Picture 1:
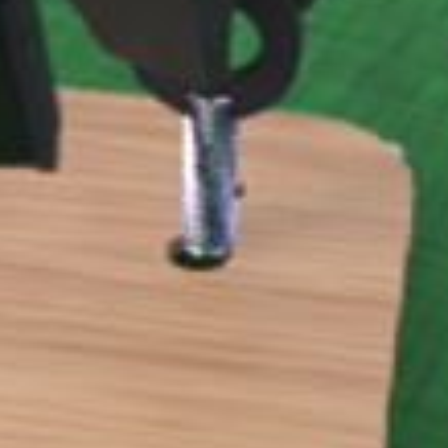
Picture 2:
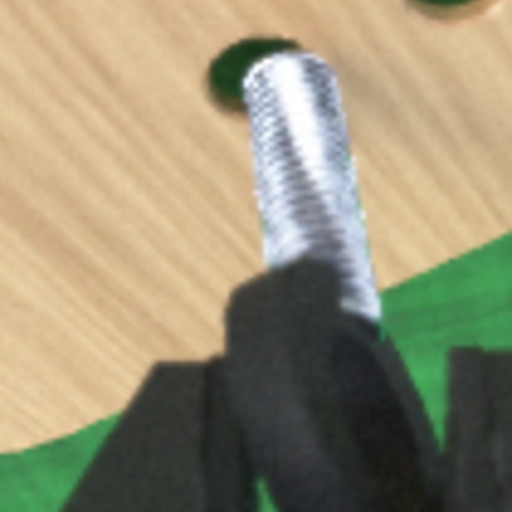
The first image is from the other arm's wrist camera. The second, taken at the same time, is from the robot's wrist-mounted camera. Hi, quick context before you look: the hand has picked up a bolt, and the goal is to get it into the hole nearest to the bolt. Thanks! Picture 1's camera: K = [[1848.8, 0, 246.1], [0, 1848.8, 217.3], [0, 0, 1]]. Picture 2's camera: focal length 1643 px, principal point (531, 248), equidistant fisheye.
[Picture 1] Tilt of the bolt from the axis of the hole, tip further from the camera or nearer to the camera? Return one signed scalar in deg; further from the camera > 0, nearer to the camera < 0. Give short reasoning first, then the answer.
Tip at (208, 241)
20 mm back along its center line: (211, 130)
If it were straight, that would be at (212, 130)
The difference has a component of 0.4 px nearer to the camera
At about 3.71 px/mm, that's 0.4 / 3.71 = 0.1 mm
Its rear end leans asin(0.1 / 20) = 0° that way
=> 0

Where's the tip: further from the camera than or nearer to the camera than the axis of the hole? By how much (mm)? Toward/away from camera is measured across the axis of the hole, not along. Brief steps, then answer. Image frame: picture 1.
Picture 1: tip at (208, 241), hole at (198, 251)
Picture 2: tip at (290, 83), hole at (262, 80)
Let g be the gap along the axis, d the offset away from picture 1's camera, and s the offset to the right in picture 1
s ≈ 1.4 mm
In picture 1 it looks 1.6 mm out along the axis: 0.81 g + 0.59 d = 1.6
In picture 2 it looks 0.7 mm out along the axis: 0.68 g - 0.39 d + 0.62 s = 0.7
Solving: g = 0.7 mm, d = 1.7 mm
=> further, 1.7 mm
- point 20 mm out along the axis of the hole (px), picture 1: (202, 140)
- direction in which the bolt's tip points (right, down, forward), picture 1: [-0.04, 0.81, 0.58]
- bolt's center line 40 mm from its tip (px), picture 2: (357, 483)
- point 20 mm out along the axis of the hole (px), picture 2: (289, 258)
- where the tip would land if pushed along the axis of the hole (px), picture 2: (289, 78)
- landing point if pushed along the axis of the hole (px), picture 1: (208, 245)
